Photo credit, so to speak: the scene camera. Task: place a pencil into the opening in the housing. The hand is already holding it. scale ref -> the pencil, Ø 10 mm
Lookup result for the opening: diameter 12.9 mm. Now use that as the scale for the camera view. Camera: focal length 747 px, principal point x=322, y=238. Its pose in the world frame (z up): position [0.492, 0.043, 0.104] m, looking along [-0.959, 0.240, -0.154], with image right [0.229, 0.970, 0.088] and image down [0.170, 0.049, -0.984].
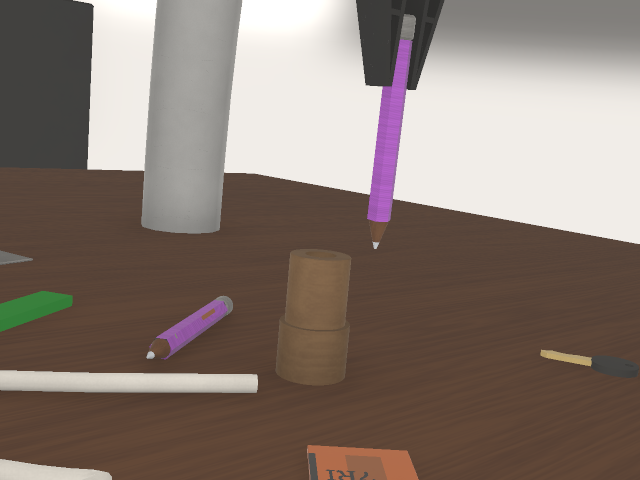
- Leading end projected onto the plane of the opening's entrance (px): x=374, y=254
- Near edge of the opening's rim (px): x=320, y=257
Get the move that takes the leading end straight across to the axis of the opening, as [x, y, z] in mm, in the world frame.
[5.3, -24.4, 0.0]
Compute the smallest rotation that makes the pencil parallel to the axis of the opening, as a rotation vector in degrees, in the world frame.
[-1, -5, 0]
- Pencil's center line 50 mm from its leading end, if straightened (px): x=387, y=128
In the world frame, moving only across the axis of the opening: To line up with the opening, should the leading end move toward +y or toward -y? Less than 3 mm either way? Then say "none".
-y
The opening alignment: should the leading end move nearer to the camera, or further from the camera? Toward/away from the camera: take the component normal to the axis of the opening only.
Nearer
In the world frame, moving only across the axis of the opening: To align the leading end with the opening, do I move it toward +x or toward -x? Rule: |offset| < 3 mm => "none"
+x
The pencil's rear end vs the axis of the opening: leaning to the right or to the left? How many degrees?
Right, 0.9 degrees
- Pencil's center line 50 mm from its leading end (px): x=389, y=129
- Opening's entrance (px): x=320, y=254
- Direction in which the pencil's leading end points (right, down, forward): [-0.10, 0.96, 0.24]
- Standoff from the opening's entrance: 2 mm
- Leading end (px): x=375, y=248
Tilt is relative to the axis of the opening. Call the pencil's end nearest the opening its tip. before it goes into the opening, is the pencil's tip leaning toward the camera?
no
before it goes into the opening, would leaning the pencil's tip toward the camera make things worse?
no
